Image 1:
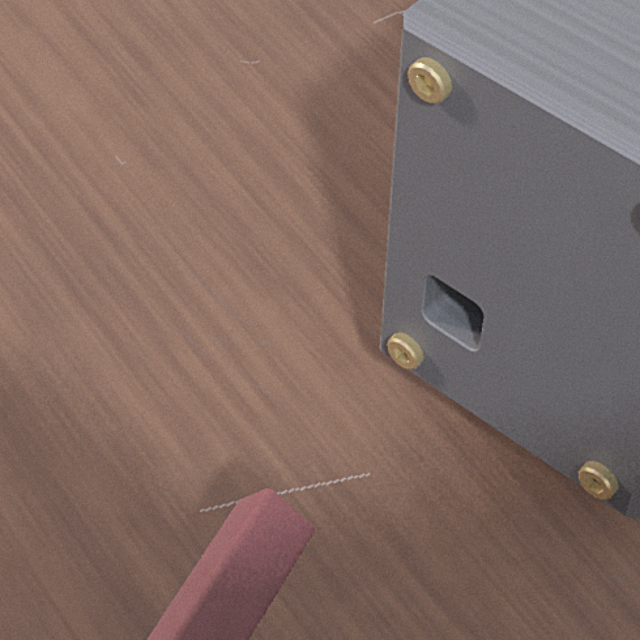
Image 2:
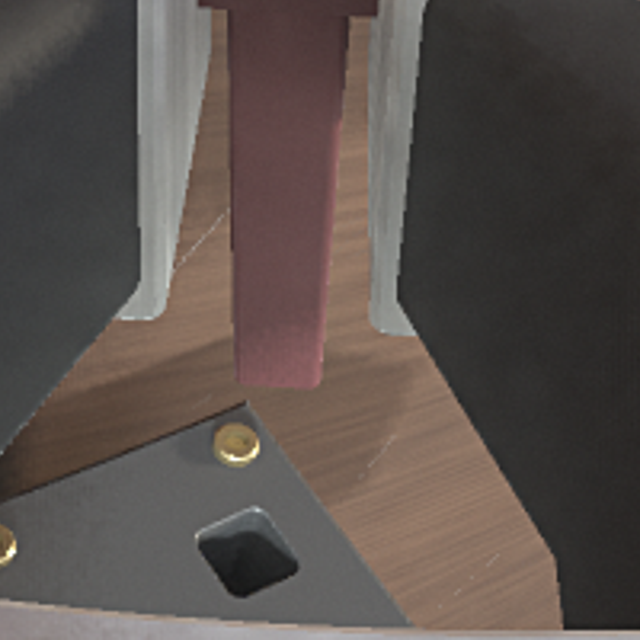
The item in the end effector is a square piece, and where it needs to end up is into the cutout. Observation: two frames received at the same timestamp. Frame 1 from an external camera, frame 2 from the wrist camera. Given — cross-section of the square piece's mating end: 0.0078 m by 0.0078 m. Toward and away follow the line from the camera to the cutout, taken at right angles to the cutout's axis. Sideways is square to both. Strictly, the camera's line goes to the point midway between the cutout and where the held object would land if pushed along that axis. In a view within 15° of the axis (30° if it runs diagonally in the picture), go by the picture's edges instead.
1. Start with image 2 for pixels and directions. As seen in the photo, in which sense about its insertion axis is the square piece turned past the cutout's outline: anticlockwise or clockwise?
clockwise

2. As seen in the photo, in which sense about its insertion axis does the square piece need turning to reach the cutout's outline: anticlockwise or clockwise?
anticlockwise

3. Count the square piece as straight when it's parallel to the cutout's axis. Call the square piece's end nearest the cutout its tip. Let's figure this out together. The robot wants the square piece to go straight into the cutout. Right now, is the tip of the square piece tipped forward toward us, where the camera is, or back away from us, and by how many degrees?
Back away from us, 11 degrees.

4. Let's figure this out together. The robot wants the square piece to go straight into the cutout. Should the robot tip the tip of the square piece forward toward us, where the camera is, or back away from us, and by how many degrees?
Forward toward us, 11 degrees.

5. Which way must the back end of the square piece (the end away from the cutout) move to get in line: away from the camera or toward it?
Away from the camera

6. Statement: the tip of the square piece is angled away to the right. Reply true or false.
true

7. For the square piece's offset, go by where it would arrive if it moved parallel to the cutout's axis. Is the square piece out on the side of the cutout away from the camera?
Yes

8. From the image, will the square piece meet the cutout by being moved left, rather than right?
No
